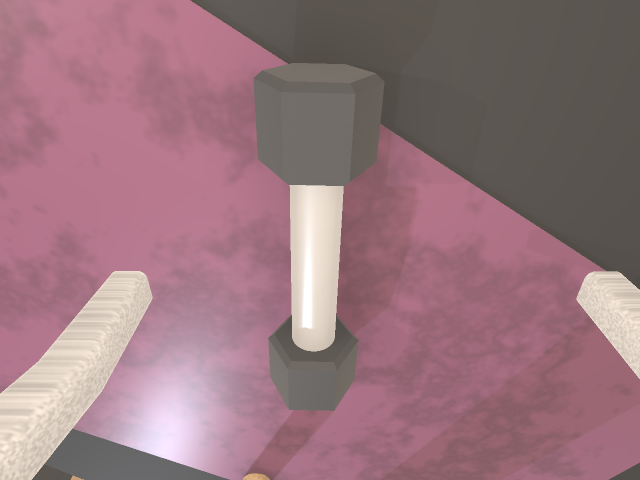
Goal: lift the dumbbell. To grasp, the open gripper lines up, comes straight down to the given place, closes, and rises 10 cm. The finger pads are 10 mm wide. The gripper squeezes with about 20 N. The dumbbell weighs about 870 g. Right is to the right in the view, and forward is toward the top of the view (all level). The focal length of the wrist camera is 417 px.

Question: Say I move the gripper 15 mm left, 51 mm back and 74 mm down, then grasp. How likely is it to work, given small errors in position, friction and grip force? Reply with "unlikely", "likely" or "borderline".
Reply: unlikely

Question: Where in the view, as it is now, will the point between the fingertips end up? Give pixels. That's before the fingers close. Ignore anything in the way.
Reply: (313, 274)

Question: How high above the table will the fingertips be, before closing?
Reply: 37 mm

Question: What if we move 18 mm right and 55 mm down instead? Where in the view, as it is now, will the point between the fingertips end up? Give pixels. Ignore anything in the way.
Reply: (403, 192)

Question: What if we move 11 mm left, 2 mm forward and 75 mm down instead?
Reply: (322, 165)
